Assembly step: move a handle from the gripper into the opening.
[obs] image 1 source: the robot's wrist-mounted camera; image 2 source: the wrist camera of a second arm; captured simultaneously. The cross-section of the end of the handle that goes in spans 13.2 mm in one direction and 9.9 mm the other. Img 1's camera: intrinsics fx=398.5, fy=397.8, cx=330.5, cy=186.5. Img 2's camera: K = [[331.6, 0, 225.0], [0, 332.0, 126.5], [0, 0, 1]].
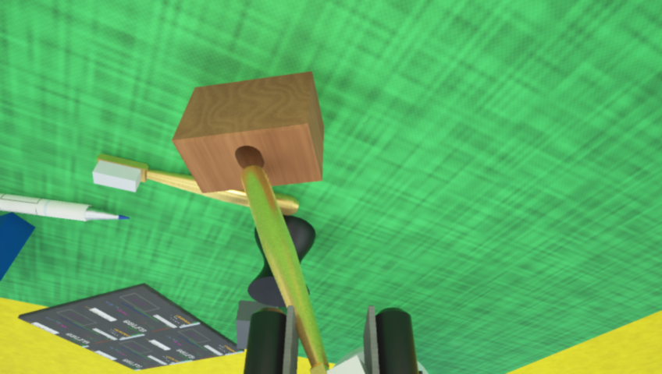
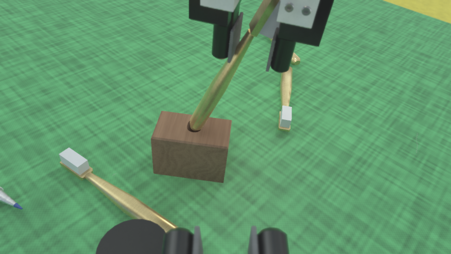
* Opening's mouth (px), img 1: [249, 158]
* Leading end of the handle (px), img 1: [252, 171]
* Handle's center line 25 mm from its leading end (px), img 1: [266, 212]
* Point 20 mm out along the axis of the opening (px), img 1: [241, 194]
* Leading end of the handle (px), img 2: [194, 126]
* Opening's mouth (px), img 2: [194, 125]
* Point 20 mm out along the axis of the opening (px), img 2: [195, 105]
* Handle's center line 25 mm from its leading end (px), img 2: [207, 103]
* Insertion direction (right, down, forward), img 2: [-0.09, 0.74, 0.67]
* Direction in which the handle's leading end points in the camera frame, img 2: [-0.44, 0.63, 0.64]
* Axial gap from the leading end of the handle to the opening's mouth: 3.1 mm
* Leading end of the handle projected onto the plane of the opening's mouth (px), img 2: [193, 129]
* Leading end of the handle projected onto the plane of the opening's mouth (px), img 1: [253, 166]
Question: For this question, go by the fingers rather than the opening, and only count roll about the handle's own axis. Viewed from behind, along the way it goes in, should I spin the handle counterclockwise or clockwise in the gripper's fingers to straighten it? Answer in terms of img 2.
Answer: clockwise
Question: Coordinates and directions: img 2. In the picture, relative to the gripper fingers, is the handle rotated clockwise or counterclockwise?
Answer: It's rotated counterclockwise.
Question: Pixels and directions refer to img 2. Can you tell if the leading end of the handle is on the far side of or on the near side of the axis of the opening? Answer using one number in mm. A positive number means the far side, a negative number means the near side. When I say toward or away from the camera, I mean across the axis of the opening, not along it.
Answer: -4.4
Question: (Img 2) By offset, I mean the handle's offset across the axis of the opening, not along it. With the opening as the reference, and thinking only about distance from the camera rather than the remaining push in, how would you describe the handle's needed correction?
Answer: Further from the camera
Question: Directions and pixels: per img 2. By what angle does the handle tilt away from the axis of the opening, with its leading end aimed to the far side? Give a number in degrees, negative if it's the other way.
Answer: 4
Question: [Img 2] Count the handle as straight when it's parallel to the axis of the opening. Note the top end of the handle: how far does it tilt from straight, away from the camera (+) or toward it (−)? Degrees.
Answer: -4°
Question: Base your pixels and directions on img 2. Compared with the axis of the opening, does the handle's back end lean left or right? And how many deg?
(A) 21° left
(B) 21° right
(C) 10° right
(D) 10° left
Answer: B
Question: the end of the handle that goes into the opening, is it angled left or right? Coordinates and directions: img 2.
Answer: left
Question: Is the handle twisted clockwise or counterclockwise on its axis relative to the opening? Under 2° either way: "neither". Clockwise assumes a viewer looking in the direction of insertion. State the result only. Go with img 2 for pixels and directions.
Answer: Counterclockwise
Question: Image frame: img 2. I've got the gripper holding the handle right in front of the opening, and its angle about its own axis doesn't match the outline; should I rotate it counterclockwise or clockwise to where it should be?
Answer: Rotate it 9° clockwise.
